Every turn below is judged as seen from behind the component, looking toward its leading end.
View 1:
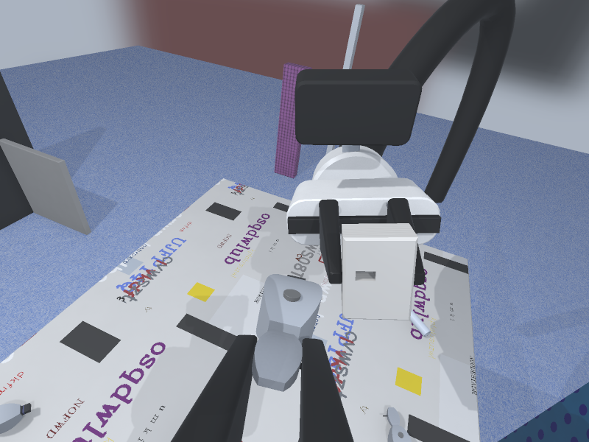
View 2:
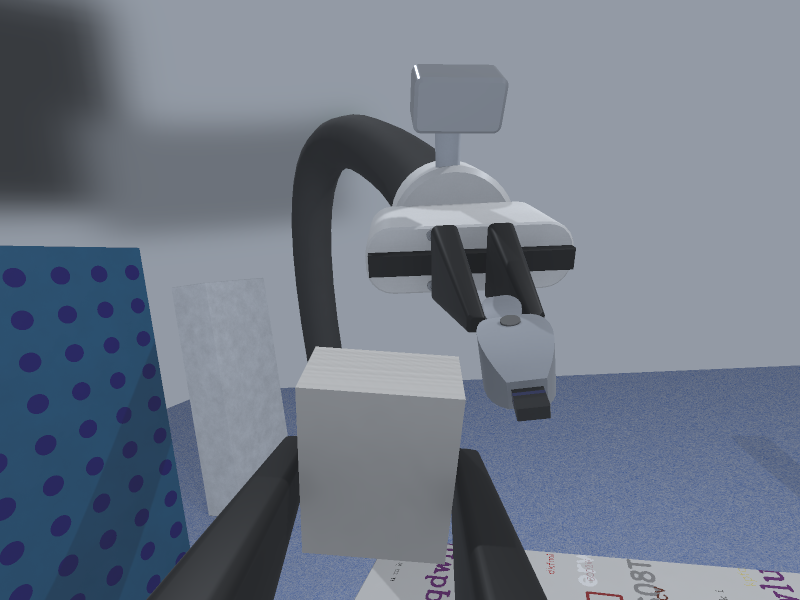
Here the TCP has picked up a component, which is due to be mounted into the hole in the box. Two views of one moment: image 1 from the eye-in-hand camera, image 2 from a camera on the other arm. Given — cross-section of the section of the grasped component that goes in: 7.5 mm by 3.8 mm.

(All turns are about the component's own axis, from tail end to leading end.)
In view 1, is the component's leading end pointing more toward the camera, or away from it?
Away
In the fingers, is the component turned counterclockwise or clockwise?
Clockwise
